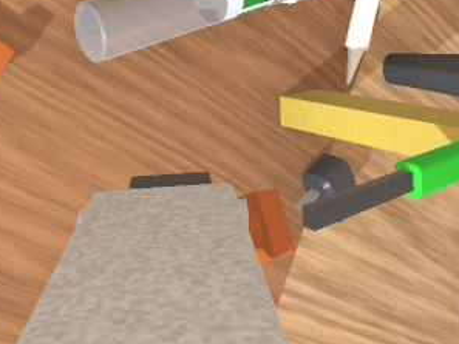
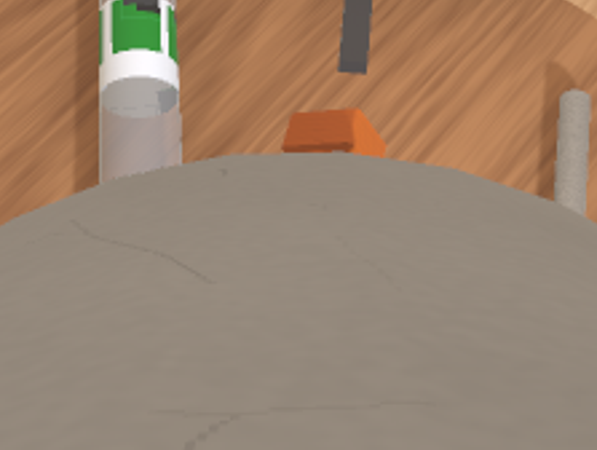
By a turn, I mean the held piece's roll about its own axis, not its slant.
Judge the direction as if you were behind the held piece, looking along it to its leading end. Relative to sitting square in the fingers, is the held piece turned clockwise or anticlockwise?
Anticlockwise
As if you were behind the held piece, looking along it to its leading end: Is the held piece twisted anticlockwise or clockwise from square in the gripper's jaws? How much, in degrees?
Anticlockwise, 30 degrees
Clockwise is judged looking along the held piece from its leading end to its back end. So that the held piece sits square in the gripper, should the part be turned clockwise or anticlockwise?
Anticlockwise
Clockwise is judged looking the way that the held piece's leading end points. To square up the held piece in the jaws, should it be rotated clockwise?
Yes
